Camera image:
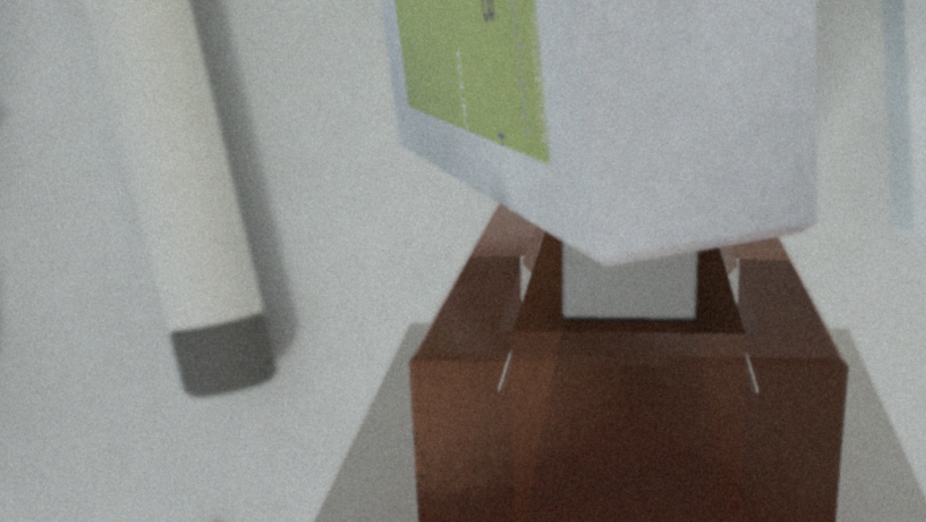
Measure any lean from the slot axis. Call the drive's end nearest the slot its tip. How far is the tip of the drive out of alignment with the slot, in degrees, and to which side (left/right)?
4 degrees, right

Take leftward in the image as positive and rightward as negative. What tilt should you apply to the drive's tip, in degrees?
4°

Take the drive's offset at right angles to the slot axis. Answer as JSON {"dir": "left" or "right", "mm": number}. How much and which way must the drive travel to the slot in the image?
{"dir": "right", "mm": 6}

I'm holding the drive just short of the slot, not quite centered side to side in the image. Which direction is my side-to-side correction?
Rightward.

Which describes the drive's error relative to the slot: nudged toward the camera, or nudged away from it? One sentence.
It's nudged toward the camera.

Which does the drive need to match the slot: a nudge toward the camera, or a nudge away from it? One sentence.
It needs a nudge away from the camera.
